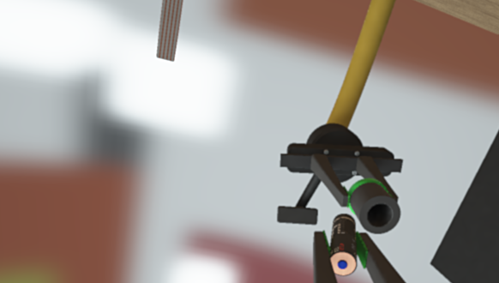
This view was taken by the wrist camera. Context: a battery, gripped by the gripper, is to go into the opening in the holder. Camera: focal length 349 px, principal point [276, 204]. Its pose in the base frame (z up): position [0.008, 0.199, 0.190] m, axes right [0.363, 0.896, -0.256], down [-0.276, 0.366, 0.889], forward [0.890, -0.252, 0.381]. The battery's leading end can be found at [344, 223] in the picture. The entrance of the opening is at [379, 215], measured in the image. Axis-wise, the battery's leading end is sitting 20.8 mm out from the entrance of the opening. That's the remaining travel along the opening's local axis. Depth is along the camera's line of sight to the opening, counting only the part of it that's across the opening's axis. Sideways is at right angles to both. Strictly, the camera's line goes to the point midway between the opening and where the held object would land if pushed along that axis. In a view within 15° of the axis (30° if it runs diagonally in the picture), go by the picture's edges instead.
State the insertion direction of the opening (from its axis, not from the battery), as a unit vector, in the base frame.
[0.93, -0.36, 0.05]
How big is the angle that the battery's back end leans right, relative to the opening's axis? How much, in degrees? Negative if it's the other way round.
-10
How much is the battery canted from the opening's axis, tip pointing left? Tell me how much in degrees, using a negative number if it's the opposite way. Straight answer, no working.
-10
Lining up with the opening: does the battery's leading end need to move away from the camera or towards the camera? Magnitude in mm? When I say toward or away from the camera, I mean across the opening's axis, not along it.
18.0 mm away
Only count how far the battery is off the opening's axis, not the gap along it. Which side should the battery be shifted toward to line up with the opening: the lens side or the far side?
the far side
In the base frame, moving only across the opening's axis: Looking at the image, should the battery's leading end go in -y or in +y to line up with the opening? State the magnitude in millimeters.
26.5 mm +y
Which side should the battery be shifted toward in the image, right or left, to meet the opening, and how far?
Right, 22.6 mm
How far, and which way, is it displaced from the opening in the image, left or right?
22.6 mm left
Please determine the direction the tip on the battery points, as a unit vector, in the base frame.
[0.98, -0.19, -0.01]
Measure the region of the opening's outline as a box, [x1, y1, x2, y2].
[367, 203, 392, 226]
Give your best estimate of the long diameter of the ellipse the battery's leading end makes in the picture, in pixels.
23
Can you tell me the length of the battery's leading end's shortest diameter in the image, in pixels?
21
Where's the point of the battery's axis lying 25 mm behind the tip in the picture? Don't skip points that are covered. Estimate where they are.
[343, 241]
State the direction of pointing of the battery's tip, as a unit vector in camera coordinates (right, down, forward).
[0.19, -0.35, 0.92]
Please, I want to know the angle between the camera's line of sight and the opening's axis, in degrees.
27
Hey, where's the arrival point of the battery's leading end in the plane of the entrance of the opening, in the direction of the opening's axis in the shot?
[338, 211]
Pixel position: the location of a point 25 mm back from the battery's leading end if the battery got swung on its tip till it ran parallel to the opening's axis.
[352, 241]
